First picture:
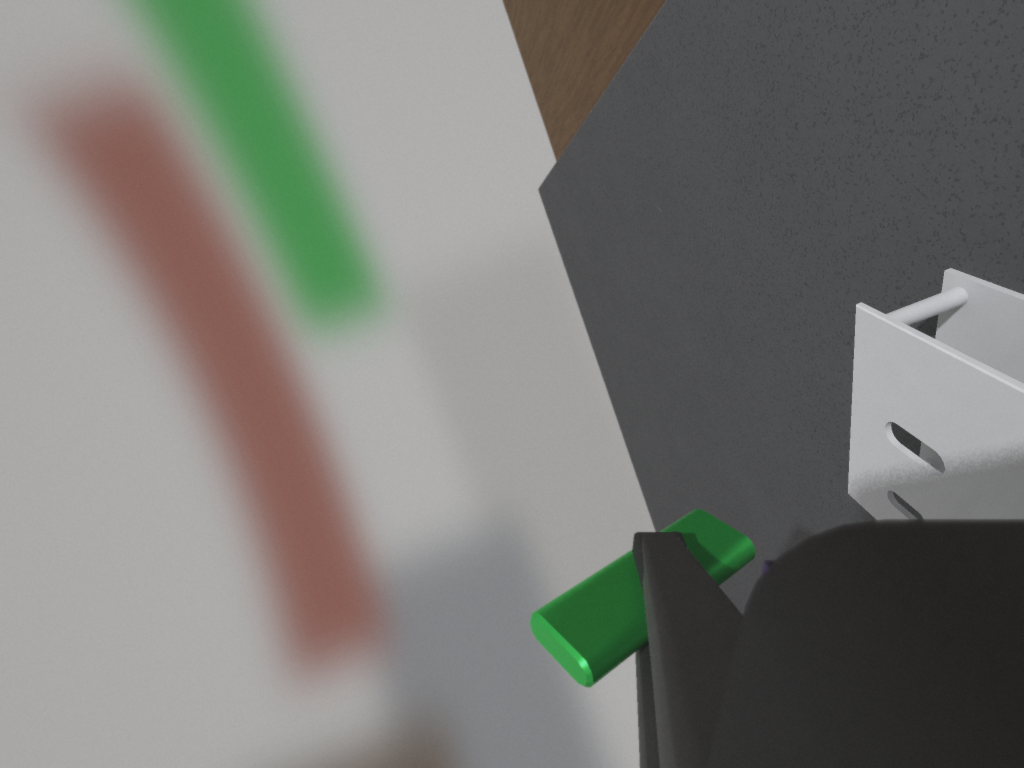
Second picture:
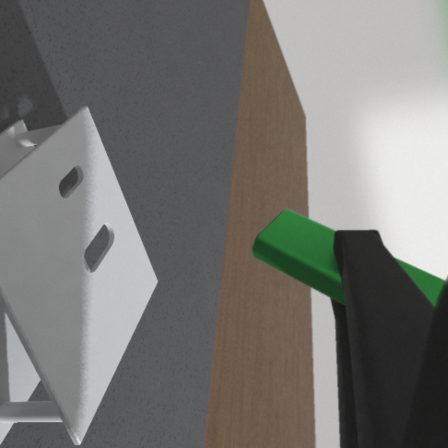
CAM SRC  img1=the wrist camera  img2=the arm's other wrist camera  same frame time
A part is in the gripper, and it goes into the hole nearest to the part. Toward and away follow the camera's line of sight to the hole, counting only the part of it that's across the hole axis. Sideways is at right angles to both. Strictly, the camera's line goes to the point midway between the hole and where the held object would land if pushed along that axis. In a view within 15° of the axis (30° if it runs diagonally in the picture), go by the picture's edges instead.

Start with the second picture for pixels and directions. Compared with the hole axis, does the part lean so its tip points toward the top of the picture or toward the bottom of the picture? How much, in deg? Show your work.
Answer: Tip at [269, 231]
10 mm back along its center line: [301, 246]
If it were straight, that would be at [304, 227]
The difference has a component of 18.9 px toward the bottom of the picture
At about 3.87 px/mm, that's 18.9 / 3.87 = 4.9 mm
Its tail end leans asin(4.9 / 10) = 29° that way, so its tip points toward the top of the picture
=> Up, 29°

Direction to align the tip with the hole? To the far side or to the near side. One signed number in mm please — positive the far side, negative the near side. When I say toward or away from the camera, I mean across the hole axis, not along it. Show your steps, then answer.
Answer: The second picture: tip at [269, 231], hole at [99, 246]
The first picture: tip at [723, 532], hole at [913, 447]
Let g be the gap along the axis, d the offset away from the second picture's camera, and s the offset downward in the second picture
s ≈ 1.4 mm
In the second picture it looks 45.8 mm out along the axis: 0.84 g + 0.54 d = 45.8
In the first picture it looks 2.2 mm across the axis (down is positive): -1.0 d - 0.05 s = 2.2
Solving: g = 56.0 mm, d = -2.3 mm
=> 2.3

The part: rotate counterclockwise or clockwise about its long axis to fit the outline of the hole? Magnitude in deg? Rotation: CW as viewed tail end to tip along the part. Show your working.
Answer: Across its tip, its midline runs from [252, 248] to [285, 215]
Matched to the hole, that would run from [252, 248] to [285, 215]
So it's rolled about 0°
=> 0°

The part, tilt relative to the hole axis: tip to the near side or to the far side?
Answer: Far side
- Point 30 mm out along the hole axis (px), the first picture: [809, 488]
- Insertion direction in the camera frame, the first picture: [0.93, -0.35, 0.04]
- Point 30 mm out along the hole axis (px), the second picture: [186, 236]
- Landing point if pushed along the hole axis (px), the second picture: [95, 251]
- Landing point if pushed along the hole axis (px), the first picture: [921, 454]

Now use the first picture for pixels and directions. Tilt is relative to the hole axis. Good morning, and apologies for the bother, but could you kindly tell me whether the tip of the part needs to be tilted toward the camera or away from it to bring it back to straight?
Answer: Toward
